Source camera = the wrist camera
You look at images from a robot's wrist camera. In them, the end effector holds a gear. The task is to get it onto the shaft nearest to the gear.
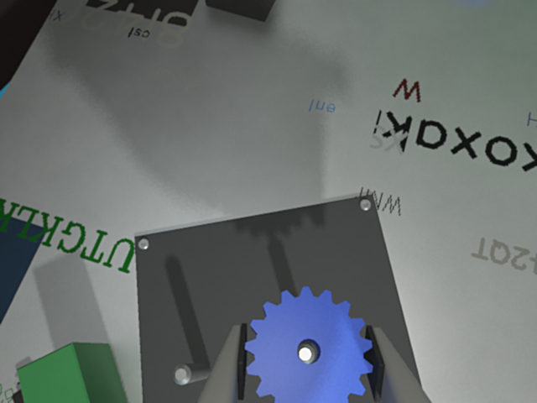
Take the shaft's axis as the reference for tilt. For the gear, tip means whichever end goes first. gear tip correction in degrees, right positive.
5
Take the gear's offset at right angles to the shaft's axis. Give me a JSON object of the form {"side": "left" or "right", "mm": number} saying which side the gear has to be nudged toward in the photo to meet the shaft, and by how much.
{"side": "left", "mm": 1}
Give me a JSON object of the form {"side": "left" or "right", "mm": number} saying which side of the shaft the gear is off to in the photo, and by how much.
{"side": "right", "mm": 1}
